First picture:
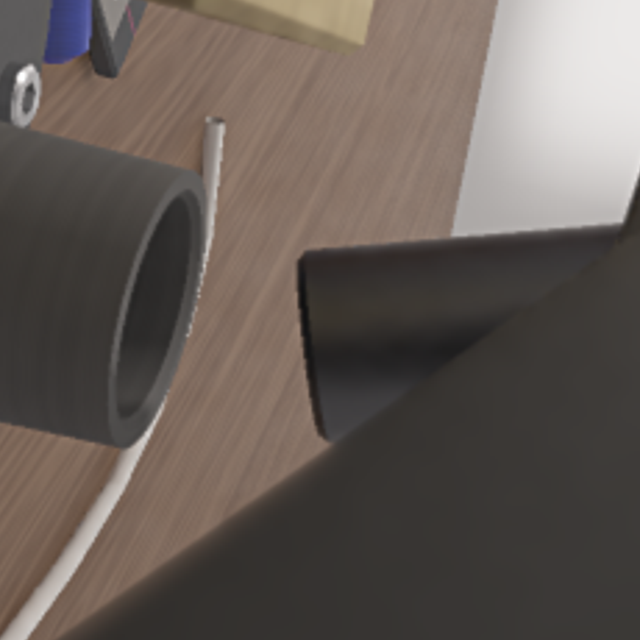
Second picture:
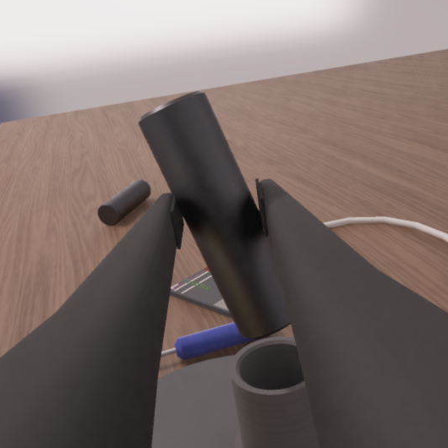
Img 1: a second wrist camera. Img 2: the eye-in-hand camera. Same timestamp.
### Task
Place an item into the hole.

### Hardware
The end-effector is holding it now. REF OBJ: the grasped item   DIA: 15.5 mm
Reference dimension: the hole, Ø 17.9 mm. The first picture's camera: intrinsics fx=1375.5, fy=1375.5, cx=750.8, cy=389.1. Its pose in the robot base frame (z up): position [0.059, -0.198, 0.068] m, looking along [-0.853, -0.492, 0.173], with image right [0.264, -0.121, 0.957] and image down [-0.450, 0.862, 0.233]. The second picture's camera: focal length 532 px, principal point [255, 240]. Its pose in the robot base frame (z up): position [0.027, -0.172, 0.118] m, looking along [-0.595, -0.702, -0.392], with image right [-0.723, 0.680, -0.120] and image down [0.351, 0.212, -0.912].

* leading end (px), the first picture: [308, 348]
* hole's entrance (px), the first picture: [161, 309]
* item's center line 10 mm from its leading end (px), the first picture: [436, 335]
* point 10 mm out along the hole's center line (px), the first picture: [291, 340]
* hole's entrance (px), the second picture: [276, 363]
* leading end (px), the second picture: [272, 322]
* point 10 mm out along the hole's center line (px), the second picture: [271, 327]
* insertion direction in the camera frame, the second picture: [0.12, 0.91, 0.39]
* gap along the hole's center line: 11.3 mm
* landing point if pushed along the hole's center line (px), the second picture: [277, 363]
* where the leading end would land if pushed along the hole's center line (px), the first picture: [161, 313]

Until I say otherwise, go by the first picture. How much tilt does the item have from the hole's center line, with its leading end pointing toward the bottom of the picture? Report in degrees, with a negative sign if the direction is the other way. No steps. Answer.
20

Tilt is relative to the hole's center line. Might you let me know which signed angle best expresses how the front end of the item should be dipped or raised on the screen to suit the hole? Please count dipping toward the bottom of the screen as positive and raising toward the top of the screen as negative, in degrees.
-20°

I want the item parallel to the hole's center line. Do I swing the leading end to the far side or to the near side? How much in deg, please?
4 deg to the far side

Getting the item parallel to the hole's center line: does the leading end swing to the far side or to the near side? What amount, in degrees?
4 deg to the far side

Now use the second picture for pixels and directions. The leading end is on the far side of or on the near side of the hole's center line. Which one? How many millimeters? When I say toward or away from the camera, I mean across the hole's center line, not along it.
0.0 mm

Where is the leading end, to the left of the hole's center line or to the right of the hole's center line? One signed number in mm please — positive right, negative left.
0.3
